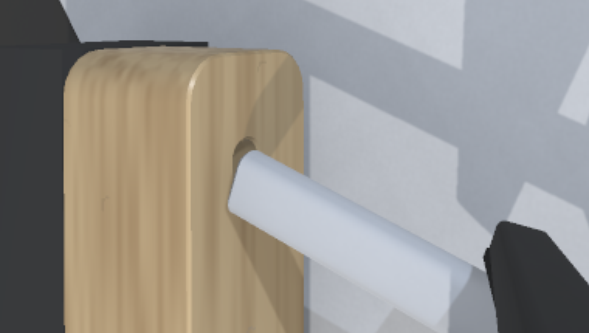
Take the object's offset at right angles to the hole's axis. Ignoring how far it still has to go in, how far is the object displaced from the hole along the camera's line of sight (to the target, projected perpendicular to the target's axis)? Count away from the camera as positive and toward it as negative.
-3 mm
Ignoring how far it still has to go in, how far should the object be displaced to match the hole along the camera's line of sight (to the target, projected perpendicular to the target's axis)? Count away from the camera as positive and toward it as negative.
+3 mm
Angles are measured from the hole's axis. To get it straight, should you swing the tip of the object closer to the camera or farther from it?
farther
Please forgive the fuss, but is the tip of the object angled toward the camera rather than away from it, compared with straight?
Yes
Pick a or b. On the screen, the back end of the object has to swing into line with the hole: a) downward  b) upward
b
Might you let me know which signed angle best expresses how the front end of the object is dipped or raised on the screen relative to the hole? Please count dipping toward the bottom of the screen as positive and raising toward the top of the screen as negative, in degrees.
-18.6°
